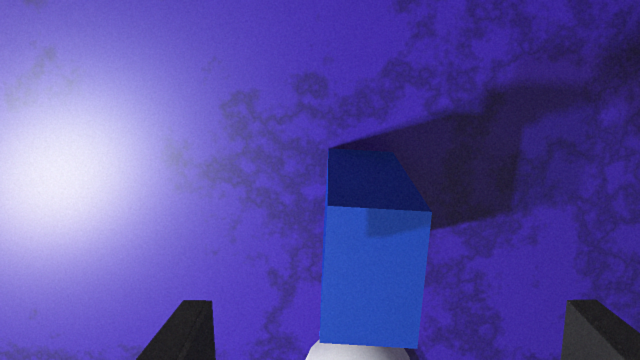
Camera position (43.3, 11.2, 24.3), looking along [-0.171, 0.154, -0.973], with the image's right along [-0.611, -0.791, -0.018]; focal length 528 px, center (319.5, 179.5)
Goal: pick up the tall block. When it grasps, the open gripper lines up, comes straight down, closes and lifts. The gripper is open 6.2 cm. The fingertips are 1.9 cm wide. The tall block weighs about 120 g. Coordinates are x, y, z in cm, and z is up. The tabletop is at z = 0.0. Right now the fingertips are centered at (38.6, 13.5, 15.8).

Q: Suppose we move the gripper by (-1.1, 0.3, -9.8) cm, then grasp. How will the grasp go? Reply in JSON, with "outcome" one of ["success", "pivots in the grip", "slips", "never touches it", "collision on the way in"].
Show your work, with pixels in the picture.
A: Open fingertips: (284, 231) and (455, 231)
Their height above the table: 6.0 cm
Way in: clear.
The fingers overlap it by 3.7 cm from their tips.
Width at the pads: 3.0 cm
Once gripped, the pads press on it head-on.
Weight: about 120 g
Center of mass: (363, 227), 0.3 cm horizontally from the middle of where it's gripped
The pads can hold that.
Answer: {"outcome": "success"}
